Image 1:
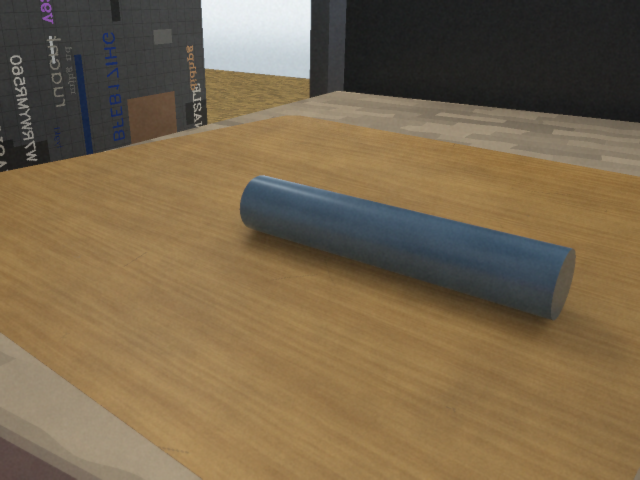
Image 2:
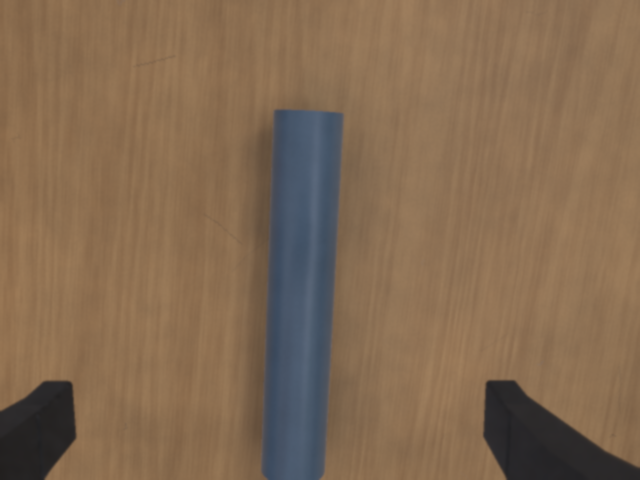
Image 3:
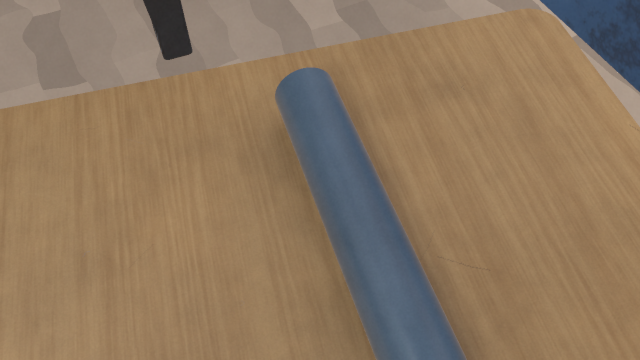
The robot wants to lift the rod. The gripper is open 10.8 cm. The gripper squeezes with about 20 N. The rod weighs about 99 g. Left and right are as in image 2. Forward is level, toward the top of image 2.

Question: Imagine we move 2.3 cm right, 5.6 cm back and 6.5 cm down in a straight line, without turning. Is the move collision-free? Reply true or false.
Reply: true
